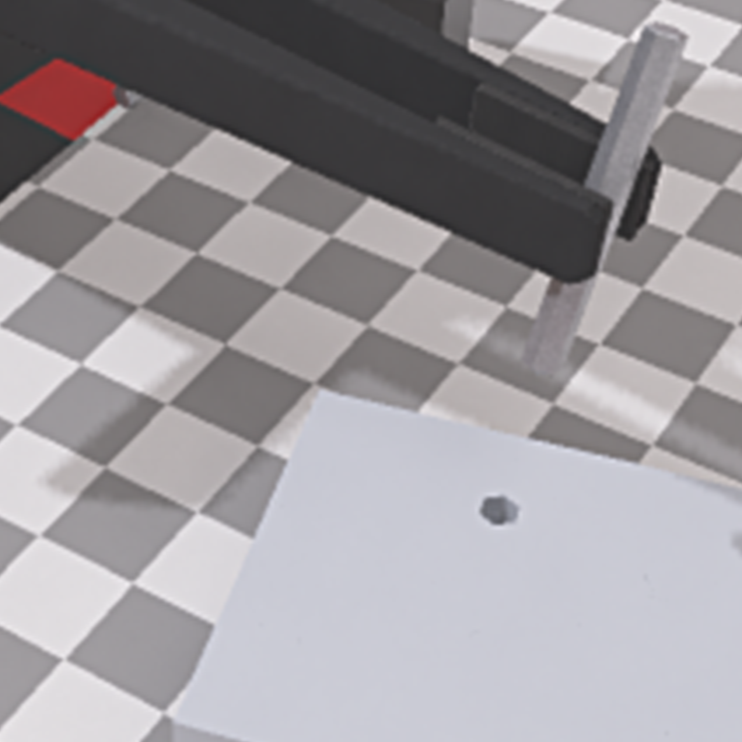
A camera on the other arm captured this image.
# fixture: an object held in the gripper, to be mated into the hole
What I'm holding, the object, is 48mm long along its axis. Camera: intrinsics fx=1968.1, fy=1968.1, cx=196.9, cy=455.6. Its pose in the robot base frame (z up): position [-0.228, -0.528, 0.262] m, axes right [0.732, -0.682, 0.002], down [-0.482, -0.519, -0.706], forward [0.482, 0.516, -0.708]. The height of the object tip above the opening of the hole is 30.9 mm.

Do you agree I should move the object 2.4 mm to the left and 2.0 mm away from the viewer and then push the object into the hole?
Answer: Not yet. Swing the object's upper end 10° to the left and 18° toward the viewer, pivoting on its lower end. Turn it 20° anticlockwise, as seen from its upper end. Then make that move, and slide it straight in.

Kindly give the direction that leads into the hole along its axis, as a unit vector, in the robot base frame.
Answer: [0.00, 0.00, -1.00]

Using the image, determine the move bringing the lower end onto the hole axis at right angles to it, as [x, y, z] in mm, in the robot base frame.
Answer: [0.3, 3.1, 0.0]

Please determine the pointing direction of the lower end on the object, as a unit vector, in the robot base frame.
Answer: [-0.35, -0.02, -0.94]

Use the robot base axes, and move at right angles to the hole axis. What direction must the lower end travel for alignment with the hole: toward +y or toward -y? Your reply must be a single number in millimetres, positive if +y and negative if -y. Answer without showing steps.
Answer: 3.1

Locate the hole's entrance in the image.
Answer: (499, 510)

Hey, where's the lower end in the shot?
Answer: (540, 366)

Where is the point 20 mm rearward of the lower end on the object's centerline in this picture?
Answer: (590, 233)

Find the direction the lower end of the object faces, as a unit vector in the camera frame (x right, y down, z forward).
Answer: [-0.24, 0.84, 0.49]

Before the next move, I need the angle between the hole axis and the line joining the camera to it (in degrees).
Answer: 44

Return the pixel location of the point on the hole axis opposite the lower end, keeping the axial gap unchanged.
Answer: (524, 353)

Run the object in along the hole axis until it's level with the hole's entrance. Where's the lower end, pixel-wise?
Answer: (514, 522)
